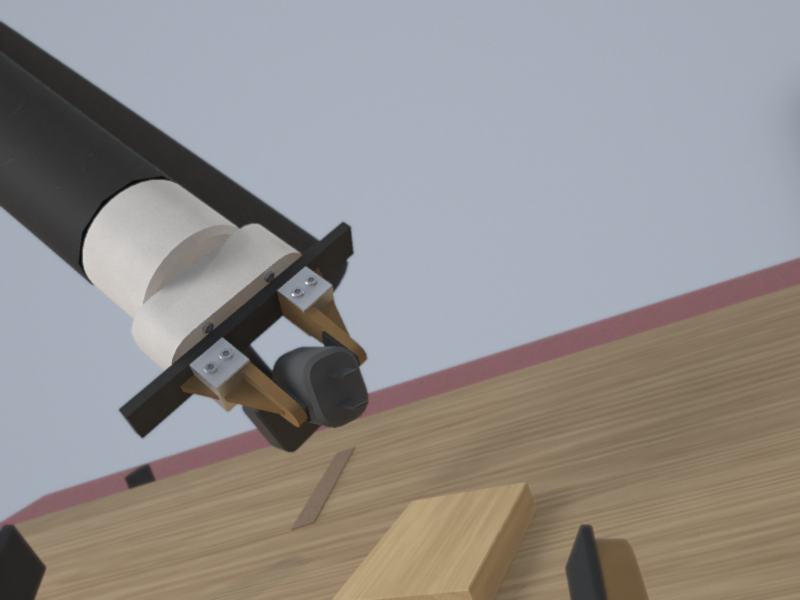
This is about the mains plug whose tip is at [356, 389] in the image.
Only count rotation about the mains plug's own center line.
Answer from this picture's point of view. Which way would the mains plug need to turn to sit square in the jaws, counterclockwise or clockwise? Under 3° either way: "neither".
counterclockwise
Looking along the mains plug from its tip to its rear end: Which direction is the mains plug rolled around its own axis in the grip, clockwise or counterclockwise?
clockwise
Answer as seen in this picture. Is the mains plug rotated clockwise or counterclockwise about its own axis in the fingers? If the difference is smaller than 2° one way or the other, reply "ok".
clockwise
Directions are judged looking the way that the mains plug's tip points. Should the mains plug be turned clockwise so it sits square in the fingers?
yes
